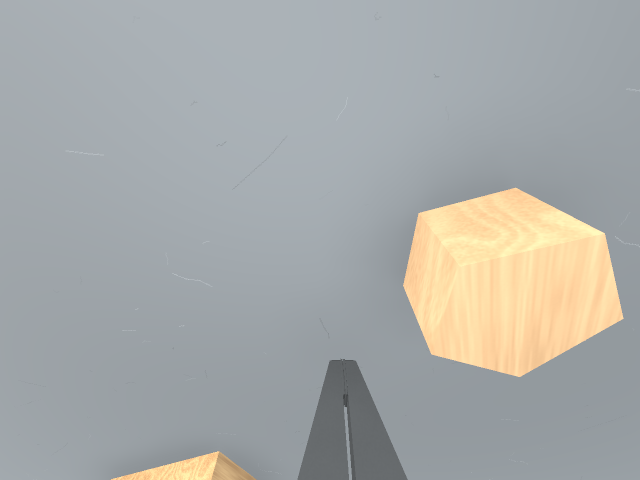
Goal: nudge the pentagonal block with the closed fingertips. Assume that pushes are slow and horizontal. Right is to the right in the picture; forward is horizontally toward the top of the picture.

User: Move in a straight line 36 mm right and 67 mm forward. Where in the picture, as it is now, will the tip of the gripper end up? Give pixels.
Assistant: [451, 244]

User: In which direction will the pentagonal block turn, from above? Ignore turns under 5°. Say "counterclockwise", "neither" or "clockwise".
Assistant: clockwise

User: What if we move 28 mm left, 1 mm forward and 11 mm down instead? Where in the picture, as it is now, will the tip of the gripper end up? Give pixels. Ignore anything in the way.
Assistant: [286, 344]

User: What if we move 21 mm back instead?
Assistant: [340, 392]

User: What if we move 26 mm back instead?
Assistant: [340, 397]
